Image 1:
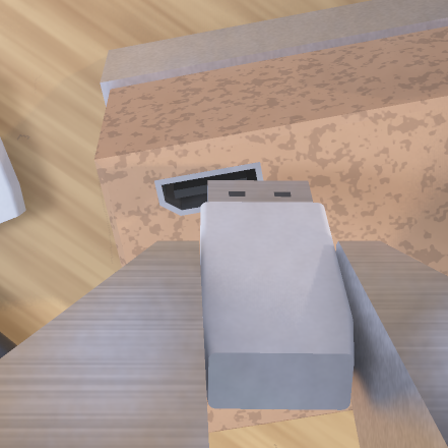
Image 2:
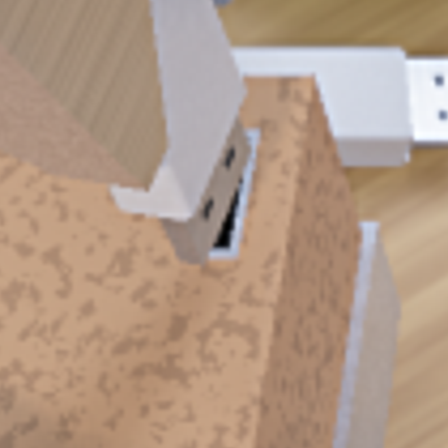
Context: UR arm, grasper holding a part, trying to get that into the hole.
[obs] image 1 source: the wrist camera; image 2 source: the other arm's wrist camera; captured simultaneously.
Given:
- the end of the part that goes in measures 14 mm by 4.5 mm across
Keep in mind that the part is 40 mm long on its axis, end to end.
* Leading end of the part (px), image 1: (257, 193)
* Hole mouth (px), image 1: (210, 190)
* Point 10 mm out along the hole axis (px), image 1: (212, 222)
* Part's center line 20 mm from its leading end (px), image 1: (266, 272)
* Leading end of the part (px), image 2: (209, 205)
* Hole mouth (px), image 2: (218, 193)
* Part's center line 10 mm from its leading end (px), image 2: (181, 144)
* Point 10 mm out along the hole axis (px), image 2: (195, 136)
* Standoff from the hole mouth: 7.7 mm
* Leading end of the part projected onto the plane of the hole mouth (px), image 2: (226, 248)
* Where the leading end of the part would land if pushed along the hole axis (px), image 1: (253, 170)
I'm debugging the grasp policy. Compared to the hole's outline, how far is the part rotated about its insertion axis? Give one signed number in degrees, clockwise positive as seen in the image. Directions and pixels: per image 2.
11°
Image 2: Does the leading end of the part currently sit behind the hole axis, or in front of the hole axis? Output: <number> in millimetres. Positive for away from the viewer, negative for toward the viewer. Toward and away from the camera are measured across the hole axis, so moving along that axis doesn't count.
-7.0
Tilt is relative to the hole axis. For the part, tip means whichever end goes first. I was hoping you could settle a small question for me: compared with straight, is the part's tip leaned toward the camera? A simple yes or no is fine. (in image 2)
Yes
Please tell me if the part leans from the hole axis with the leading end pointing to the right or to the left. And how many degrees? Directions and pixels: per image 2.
Right, 1°
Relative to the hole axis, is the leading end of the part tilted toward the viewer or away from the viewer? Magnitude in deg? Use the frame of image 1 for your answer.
Toward, 2°
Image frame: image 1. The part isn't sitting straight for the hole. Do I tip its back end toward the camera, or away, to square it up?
Toward
